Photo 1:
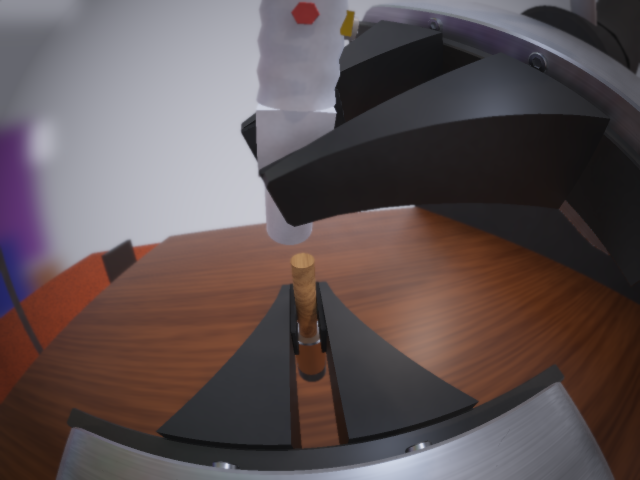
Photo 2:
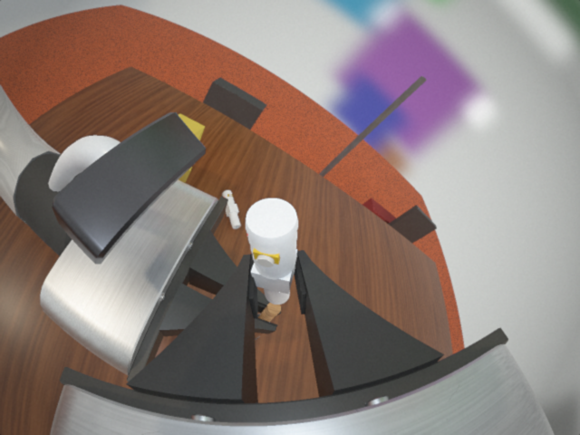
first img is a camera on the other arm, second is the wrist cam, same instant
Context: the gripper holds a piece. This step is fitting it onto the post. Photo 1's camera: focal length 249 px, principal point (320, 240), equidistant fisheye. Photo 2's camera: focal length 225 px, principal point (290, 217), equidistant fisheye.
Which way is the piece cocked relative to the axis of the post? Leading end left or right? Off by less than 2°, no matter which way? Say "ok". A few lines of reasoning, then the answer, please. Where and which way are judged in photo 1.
Leading end at (289, 228)
50 mm back along its center line: (304, 10)
If it were straight, that would be at (276, 22)
The difference has a component of 26.1 px right
At about 5.54 px/mm, that's 26.1 / 5.54 = 4.7 mm
Its back end leans asin(4.7 / 50) = 5° that way, so its leading end points left
So: left
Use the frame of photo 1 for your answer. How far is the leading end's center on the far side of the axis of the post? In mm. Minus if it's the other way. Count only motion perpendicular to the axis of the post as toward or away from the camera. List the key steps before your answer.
Photo 1: leading end at (289, 228), post at (302, 260)
Photo 2: leading end at (277, 293), post at (274, 307)
Let g be the gap along the axis, d the offset away from photo 1's camera, and s the offset to the right in photo 1
s ≈ -2.9 mm
In photo 1 it looks 8.6 mm out along the axis: 0.79 g + 0.62 d + 0.02 s = 8.6
In photo 2 it looks -3.6 mm across the axis (right is positive): 0.9 d + 0.44 s = -3.6
Solving: g = 13.0 mm, d = -2.6 mm
So: -2.6
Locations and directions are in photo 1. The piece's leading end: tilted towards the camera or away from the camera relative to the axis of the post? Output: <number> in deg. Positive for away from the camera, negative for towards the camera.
+16
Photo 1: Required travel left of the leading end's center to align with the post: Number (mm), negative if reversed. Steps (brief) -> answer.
Leading end at (289, 228), post at (302, 260)
Gap along the axis ≈ 13.0 mm
Pushed straight on, it lands at (293, 266)
Its miss has a component of 9.7 px left
Scale that way ≈ 3.38 px/mm
Offset = 9.7 / 3.38 = 2.9 mm
So: -2.9
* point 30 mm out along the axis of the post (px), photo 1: (295, 161)
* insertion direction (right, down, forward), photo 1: [0.02, 0.83, 0.55]
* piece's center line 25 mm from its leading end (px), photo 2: (275, 271)
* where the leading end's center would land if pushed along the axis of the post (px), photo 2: (270, 301)
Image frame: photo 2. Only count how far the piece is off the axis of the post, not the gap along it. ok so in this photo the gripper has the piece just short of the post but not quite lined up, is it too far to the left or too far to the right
too far to the left
